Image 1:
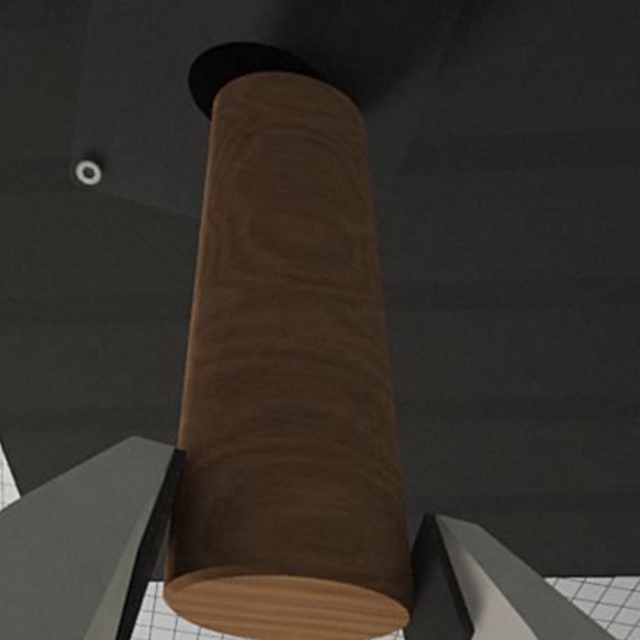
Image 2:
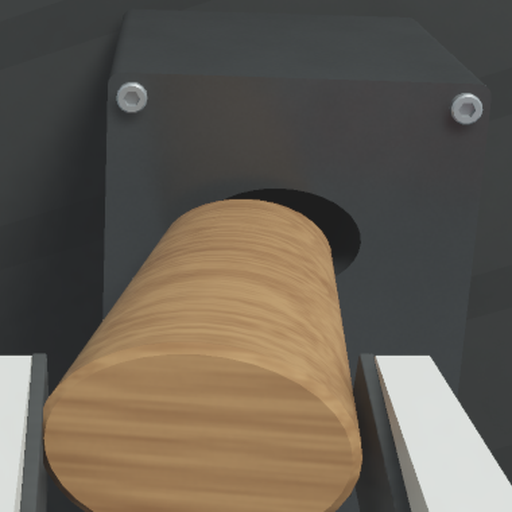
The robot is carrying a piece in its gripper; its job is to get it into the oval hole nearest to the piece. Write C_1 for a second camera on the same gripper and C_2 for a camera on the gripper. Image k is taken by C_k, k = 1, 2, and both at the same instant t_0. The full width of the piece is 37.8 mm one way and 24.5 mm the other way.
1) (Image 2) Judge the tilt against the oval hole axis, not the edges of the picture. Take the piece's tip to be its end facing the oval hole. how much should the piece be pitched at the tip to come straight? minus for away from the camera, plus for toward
+13°
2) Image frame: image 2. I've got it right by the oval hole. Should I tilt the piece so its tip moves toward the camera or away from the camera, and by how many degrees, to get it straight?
Tip toward the camera, 13°
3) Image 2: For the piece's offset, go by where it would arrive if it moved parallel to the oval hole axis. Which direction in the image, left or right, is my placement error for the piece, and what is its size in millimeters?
Left, 7.6 mm
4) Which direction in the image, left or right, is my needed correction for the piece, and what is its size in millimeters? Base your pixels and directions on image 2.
Right, 7.6 mm
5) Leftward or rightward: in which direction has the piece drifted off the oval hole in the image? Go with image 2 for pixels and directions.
Leftward
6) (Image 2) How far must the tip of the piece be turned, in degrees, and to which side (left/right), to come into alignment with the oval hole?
4 degrees, left
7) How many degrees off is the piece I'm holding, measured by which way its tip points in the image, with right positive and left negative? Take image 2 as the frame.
4°
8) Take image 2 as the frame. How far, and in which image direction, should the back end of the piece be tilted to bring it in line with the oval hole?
4° to the right
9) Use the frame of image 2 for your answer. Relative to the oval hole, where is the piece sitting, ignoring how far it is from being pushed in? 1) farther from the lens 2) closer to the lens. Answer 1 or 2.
2
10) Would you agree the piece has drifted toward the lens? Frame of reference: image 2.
Yes
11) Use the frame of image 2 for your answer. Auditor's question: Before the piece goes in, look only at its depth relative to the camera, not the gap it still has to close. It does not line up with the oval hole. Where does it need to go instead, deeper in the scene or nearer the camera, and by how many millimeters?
Deeper in the scene, 2.0 mm
